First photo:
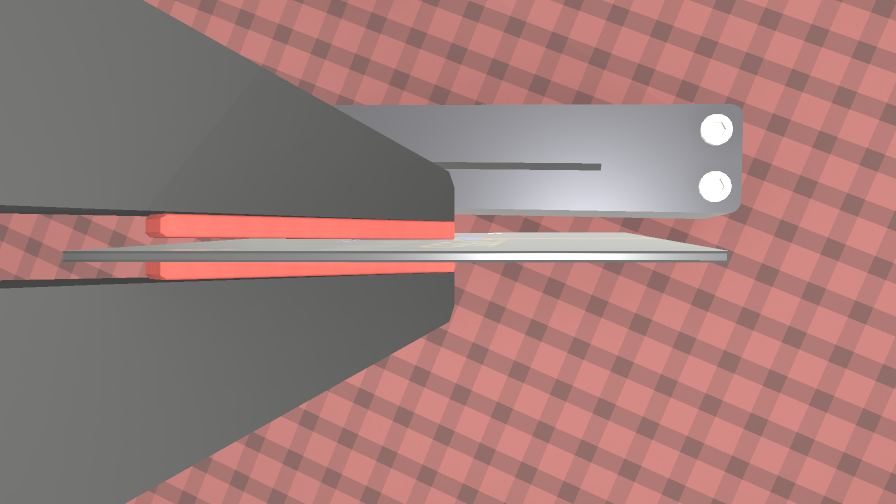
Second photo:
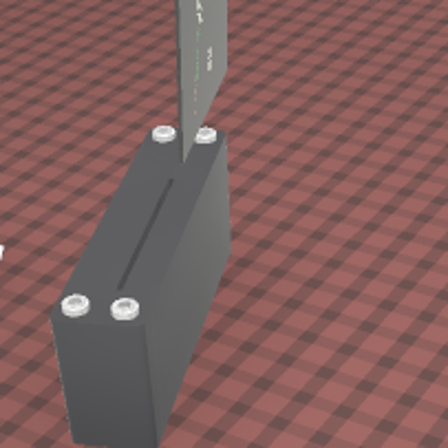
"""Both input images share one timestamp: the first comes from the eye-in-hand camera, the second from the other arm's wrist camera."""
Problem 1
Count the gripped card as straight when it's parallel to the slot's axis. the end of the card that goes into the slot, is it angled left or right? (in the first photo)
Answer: left

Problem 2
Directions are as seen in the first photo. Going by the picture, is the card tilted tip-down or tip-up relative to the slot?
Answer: tip-up

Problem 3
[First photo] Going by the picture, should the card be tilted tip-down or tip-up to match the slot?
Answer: tip-down

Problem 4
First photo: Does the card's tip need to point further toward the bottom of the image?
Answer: Yes

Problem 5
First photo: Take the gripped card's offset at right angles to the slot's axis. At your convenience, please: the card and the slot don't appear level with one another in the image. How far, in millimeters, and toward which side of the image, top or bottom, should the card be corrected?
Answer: Toward the top, 15.8 mm

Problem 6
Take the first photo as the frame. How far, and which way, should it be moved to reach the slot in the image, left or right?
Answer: 3.9 mm left
